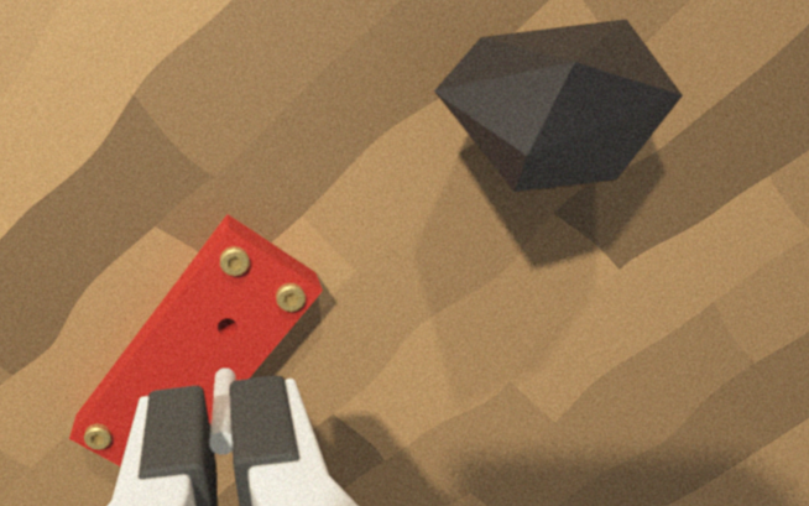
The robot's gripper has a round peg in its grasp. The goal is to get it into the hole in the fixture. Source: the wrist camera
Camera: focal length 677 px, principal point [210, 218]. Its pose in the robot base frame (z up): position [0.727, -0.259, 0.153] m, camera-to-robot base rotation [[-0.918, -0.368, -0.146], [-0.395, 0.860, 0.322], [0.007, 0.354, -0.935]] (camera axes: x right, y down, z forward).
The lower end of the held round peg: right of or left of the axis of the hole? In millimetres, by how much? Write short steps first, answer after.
Tip at [225, 378], hole at [227, 327]
Gap along the axis ≈ 18.3 mm
Pushed straight in, it lands at [223, 334]
Its miss has a component of 4.2 px left
Scale that way ≈ 4.14 px/mm
Offset = 4.2 / 4.14 = 1.0 mm
Answer: left, 1.0 mm

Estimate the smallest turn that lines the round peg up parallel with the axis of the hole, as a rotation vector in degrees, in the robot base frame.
[-9, -7, 0]

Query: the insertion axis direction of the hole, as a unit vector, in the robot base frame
[0.00, 0.00, -1.00]

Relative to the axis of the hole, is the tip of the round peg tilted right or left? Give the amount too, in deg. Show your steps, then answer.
Tip at [225, 378]
20 mm back along its center line: [223, 420]
If it were straight, that would be at [228, 438]
The difference has a component of 4.1 px left
At about 5.3 px/mm, that's 4.1 / 5.3 = 0.8 mm
Its back end leans asin(0.8 / 20) = 2° that way, so its tip points right
Answer: right, 2°

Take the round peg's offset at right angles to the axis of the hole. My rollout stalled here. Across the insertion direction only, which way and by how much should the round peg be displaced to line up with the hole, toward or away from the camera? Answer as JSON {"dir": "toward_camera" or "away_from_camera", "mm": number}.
{"dir": "toward_camera", "mm": 2.0}

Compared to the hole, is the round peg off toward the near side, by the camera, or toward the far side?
Toward the far side, 2.0 mm.

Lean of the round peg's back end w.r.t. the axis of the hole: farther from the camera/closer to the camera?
closer

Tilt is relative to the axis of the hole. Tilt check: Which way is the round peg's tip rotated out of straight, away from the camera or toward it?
The tip is rotated 11° away from the camera.

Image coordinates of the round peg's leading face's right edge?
[235, 377]

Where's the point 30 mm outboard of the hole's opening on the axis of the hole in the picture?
[231, 402]

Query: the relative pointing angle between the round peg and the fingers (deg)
12°

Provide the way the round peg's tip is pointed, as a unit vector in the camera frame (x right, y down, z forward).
[0.04, -0.16, 0.99]
